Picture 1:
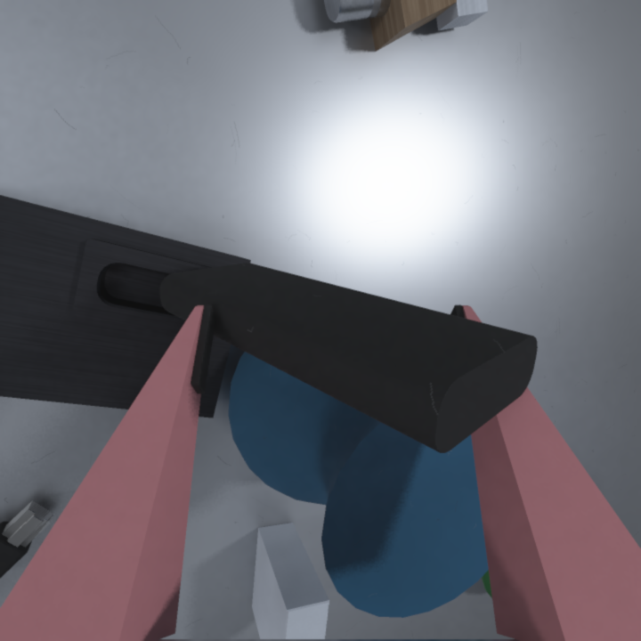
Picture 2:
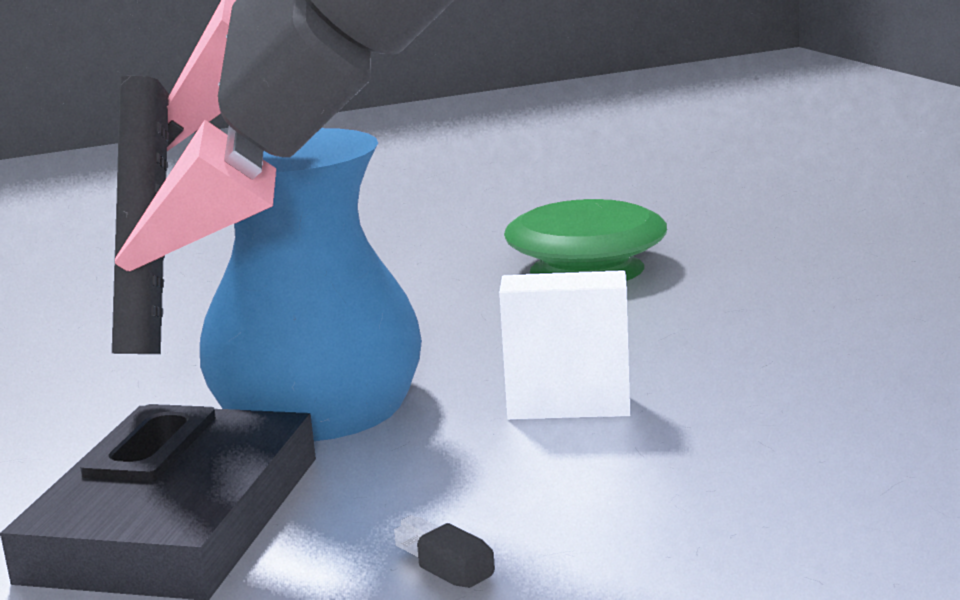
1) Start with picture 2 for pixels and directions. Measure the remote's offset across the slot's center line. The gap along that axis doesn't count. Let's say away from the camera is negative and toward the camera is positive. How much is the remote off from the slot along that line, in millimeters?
-20.6 mm

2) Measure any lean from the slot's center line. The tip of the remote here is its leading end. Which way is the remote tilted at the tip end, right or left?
Left

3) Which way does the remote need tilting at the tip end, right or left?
Right

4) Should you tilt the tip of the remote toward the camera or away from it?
away

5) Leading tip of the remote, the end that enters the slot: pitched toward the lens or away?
Toward the lens
